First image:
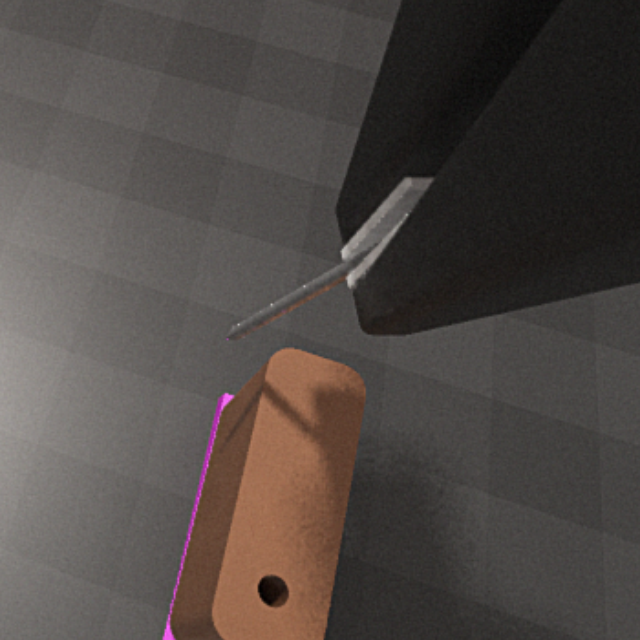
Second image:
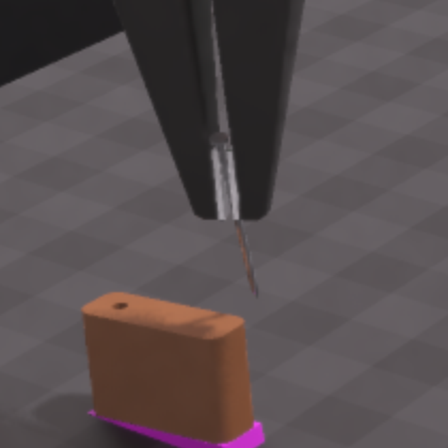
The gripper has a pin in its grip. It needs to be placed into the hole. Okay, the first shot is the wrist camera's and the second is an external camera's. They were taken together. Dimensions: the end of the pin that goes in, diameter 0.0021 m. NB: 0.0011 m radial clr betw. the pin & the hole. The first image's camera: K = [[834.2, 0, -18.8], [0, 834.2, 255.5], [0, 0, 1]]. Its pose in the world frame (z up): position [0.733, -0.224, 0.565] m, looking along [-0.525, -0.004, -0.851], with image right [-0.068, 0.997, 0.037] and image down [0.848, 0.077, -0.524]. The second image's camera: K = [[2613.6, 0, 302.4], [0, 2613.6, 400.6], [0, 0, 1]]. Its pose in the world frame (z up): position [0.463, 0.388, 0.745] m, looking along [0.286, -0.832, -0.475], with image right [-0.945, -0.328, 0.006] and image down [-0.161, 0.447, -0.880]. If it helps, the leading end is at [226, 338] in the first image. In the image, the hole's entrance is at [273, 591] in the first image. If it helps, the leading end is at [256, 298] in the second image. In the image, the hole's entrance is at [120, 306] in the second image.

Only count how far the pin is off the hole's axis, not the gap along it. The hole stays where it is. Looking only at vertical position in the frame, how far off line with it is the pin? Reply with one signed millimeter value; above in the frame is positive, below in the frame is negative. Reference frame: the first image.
+37 mm
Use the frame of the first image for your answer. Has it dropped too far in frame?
No
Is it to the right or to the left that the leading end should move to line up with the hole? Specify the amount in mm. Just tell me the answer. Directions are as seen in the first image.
3 mm right
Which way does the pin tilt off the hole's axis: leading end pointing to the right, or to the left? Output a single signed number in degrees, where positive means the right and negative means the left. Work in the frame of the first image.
-18
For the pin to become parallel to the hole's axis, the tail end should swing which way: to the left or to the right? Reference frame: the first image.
left
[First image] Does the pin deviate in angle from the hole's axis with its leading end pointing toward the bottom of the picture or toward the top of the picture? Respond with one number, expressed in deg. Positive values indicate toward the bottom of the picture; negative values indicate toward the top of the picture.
-1
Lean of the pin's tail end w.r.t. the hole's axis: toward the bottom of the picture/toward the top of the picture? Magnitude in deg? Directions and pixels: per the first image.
1 degree down
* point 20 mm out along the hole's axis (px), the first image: [325, 578]
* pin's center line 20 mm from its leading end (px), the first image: [307, 292]
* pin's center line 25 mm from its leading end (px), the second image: [238, 223]
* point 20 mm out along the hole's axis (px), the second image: [111, 235]
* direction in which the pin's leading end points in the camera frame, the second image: [0.17, 0.73, 0.66]
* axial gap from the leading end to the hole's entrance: 2 mm
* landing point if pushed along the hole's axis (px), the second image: [257, 306]
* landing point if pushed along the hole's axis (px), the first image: [222, 343]
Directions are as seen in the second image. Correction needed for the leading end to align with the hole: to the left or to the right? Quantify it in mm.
36 mm left
